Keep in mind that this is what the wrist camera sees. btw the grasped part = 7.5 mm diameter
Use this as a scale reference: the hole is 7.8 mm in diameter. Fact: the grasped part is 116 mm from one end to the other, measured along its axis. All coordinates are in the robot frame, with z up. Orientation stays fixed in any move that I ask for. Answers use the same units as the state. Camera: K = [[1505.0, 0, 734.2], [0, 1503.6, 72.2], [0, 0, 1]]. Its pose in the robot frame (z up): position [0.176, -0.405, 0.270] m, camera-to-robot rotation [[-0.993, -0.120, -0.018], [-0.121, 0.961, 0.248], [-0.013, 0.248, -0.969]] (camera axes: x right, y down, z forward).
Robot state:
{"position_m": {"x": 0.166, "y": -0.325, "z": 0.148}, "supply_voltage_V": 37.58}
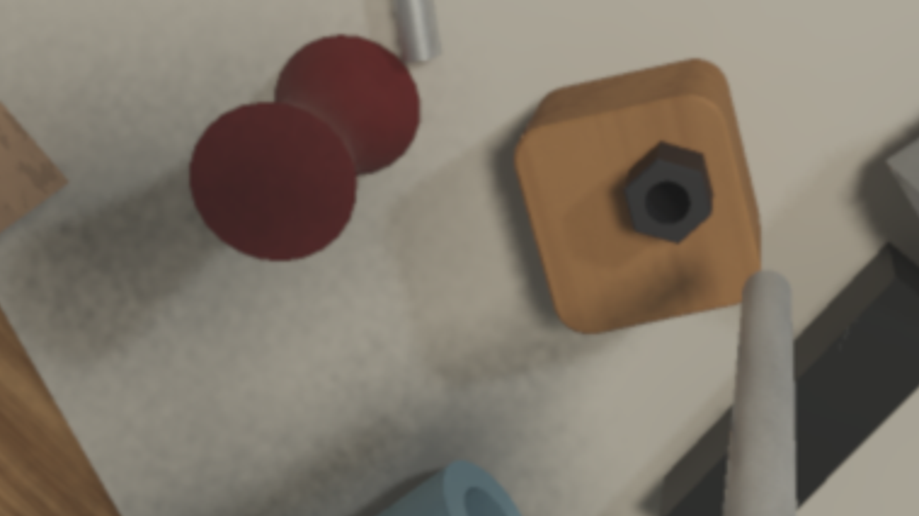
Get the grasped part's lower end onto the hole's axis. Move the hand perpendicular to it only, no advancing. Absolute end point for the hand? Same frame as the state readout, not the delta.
{"x": 0.183, "y": -0.327, "z": 0.148}
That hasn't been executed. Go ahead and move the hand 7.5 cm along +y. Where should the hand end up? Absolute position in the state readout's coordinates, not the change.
{"x": 0.166, "y": -0.250, "z": 0.148}
